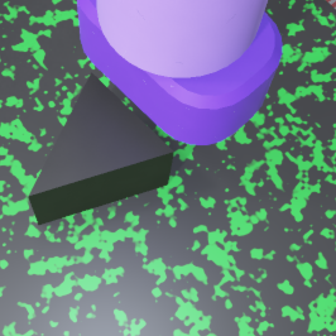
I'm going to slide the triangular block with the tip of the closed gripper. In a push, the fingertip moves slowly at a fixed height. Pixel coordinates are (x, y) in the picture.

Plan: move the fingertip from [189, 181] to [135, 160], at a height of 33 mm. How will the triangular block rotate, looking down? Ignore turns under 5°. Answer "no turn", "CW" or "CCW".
CCW
